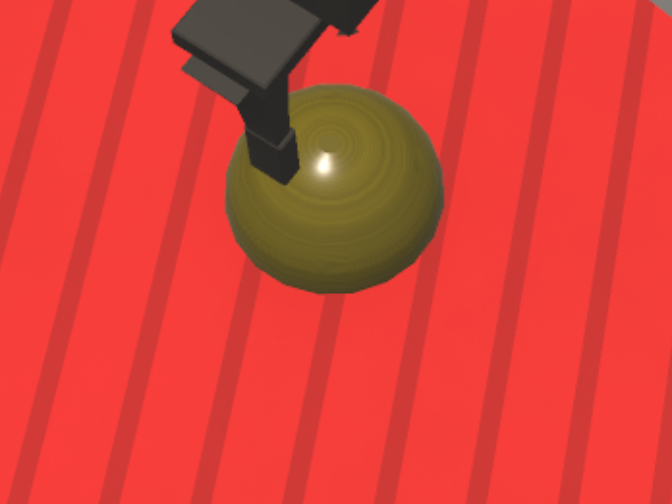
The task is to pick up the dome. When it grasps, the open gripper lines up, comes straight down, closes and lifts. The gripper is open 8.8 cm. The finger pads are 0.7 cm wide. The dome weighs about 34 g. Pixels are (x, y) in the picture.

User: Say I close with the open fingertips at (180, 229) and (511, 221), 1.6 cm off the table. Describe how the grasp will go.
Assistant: It slips out of the fingers as they lift.
